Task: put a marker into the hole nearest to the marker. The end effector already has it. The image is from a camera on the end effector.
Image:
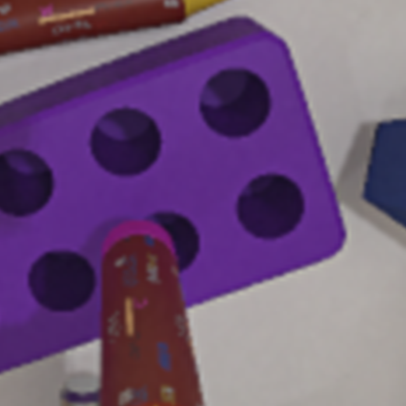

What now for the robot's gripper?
Shift the marker 6.8 mm right and 5.0 mm farther from the camera. Then guide it straight in.
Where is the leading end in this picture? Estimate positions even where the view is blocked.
(137, 252)
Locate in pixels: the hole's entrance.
(165, 244)
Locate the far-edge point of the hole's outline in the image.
(169, 275)
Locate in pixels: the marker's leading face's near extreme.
(133, 222)
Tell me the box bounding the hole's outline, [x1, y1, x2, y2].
[130, 211, 199, 276]
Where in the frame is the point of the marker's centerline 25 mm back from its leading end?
(141, 295)
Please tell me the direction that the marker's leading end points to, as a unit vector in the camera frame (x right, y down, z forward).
[0.00, -0.43, 0.90]
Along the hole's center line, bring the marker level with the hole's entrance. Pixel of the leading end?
(135, 229)
